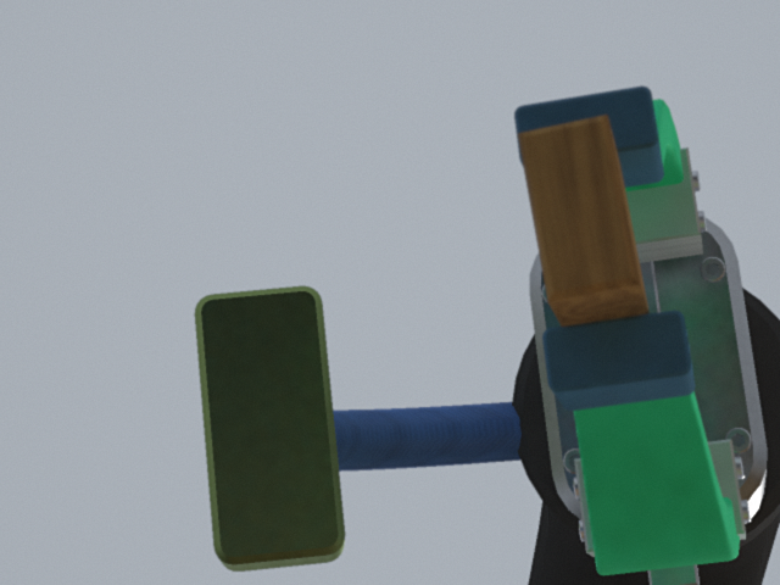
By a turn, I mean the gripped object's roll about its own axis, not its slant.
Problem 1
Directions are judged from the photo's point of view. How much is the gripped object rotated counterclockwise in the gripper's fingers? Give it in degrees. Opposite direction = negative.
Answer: +3
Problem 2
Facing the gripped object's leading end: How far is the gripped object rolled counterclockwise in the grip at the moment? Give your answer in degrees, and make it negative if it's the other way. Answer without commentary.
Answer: +3
